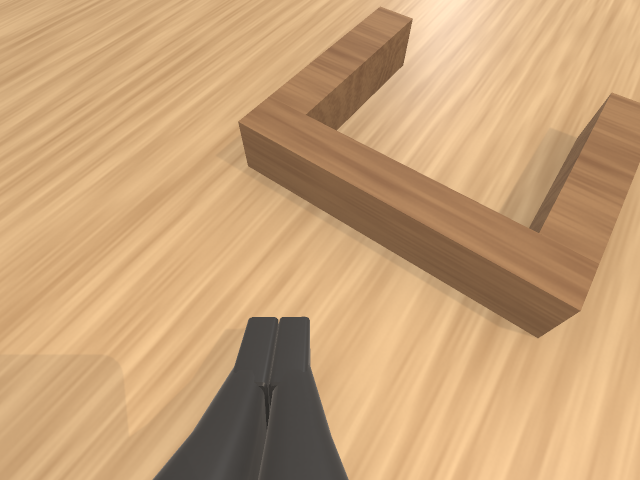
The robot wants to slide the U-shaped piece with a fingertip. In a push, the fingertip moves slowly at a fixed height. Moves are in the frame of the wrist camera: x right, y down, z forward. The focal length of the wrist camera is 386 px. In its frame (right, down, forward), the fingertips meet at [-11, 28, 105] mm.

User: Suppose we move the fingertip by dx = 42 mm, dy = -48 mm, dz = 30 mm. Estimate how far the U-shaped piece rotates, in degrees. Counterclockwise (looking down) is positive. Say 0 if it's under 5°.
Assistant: 0

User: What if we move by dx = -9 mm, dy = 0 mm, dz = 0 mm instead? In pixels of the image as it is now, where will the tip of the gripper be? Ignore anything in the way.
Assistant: [247, 344]

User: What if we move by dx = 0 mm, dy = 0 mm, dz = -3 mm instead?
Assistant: [279, 346]

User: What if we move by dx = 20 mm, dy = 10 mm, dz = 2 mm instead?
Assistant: [353, 378]
